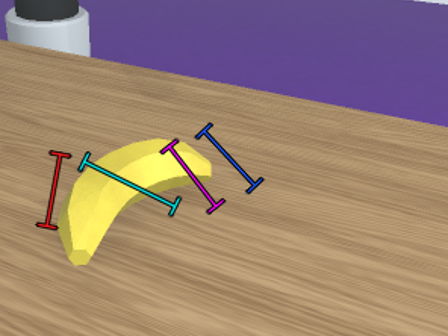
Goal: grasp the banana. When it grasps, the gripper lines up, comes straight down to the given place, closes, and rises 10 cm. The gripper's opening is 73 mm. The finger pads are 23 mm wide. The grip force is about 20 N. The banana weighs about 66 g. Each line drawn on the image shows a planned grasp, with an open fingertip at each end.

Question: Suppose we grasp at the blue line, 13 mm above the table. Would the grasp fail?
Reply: Yes.
